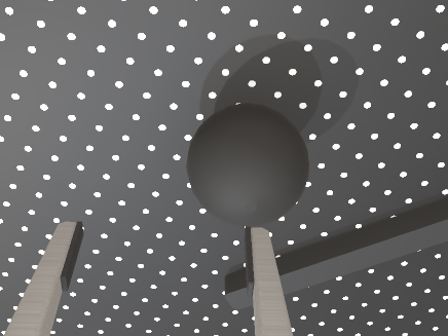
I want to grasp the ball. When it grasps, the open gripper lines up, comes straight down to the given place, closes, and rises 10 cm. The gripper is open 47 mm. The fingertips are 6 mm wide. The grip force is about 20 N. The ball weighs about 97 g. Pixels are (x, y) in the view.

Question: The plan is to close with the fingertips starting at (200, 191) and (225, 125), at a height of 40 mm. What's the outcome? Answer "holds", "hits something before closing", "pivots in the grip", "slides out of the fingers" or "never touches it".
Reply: hits something before closing
